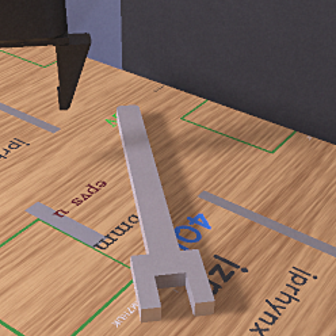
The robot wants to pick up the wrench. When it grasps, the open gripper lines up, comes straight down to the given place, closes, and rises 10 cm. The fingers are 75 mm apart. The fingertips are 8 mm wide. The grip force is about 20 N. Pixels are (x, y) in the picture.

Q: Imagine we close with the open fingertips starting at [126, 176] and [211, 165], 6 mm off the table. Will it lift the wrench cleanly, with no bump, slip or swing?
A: No.
